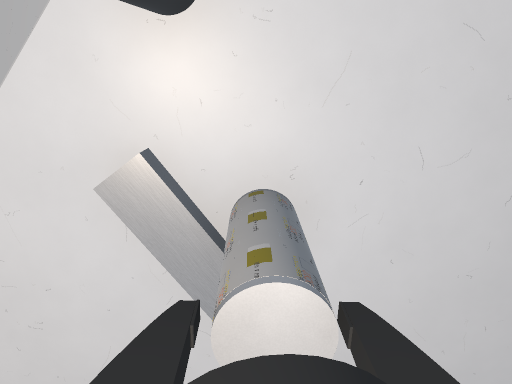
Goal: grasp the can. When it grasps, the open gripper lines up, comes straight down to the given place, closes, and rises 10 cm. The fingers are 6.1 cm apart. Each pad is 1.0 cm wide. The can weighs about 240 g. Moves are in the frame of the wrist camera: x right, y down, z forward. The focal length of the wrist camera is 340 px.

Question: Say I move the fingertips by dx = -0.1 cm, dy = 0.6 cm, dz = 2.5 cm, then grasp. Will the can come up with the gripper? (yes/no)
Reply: yes

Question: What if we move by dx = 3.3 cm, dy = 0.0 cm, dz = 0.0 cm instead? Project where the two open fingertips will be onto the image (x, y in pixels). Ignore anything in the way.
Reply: (274, 309) and (411, 311)

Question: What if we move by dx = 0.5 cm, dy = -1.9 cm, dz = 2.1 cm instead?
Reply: (217, 256) and (338, 258)

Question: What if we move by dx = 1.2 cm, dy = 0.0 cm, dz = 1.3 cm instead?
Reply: (229, 300) and (355, 301)

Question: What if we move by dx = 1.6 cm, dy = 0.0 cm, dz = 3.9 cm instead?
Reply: (240, 285) and (349, 286)

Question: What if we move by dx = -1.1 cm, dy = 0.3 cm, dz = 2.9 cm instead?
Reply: (188, 296) and (304, 297)

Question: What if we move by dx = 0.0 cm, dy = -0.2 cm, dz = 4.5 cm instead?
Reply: (212, 278) and (319, 280)

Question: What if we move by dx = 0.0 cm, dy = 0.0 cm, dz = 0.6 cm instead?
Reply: (202, 305) and (334, 306)
